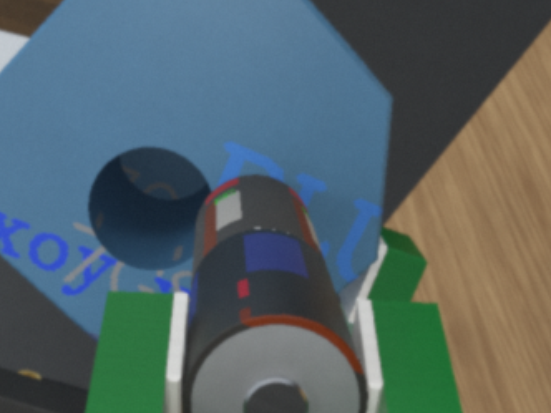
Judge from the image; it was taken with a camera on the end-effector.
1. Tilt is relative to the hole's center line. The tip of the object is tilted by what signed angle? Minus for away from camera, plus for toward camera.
-2°

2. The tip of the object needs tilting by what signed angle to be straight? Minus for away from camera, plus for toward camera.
+2°

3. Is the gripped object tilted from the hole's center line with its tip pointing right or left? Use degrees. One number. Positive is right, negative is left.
-1

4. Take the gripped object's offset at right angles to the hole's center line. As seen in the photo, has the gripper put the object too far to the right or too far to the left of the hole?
It has put it too far to the right.

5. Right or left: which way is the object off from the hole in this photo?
It's off to the right.

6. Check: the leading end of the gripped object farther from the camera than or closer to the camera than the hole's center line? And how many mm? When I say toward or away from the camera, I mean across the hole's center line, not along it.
1.3 mm farther

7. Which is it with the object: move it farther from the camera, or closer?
Move it closer to the camera, 1.3 mm.
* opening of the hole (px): [151, 210]
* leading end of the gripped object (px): [253, 231]
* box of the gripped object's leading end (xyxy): [195, 173, 310, 286]
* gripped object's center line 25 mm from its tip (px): [259, 279]
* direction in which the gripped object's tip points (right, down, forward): [0.00, -0.40, 0.92]
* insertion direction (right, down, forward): [0.02, -0.43, 0.90]
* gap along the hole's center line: 0.5 mm
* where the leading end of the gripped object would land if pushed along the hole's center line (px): [253, 230]
